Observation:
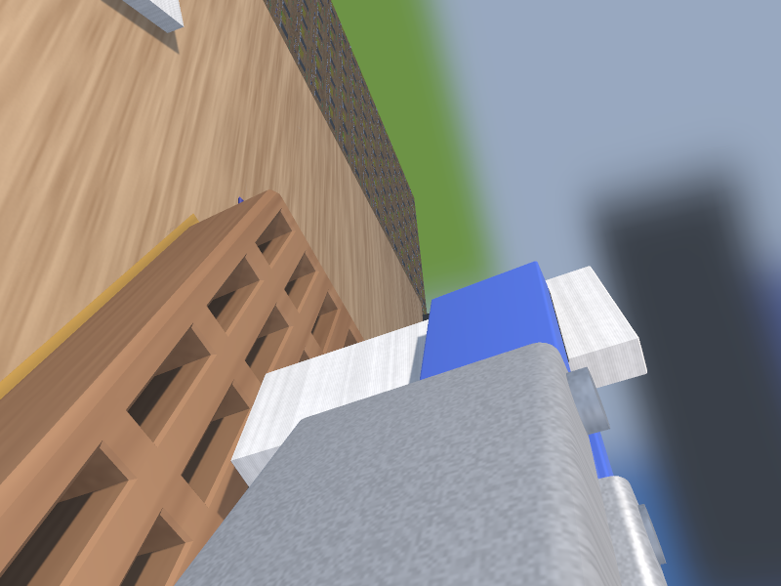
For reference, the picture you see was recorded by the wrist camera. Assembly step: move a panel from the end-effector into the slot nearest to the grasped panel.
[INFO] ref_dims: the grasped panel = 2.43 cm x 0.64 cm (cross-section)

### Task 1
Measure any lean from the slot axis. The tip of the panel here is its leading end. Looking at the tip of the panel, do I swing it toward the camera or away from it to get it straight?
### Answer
Away
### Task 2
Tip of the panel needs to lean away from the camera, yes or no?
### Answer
Yes
